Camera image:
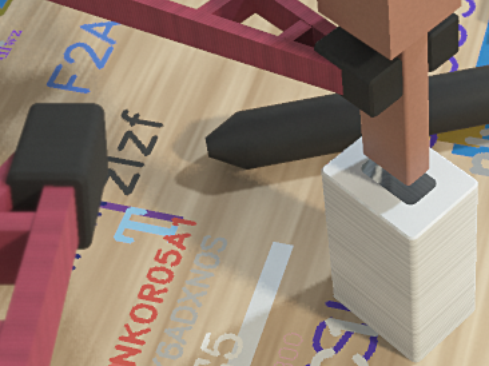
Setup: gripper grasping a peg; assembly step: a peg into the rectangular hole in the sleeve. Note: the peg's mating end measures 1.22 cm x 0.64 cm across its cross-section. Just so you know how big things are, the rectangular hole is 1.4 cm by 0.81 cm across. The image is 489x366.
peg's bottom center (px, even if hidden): x=396, y=162
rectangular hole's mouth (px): x=398, y=175
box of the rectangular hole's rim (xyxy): [357, 145, 440, 207]
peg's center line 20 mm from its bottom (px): x=393, y=91
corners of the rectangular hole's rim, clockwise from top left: x=357, y=168, x=387, y=145, x=440, y=183, x=410, y=207
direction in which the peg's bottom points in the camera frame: [0.07, 0.71, 0.70]
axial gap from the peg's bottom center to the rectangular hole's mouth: 3 mm
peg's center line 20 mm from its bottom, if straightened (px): x=393, y=91
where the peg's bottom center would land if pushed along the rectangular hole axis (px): x=396, y=173

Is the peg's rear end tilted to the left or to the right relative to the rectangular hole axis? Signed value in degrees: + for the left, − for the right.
0

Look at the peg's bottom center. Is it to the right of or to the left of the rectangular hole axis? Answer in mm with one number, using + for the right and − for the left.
0
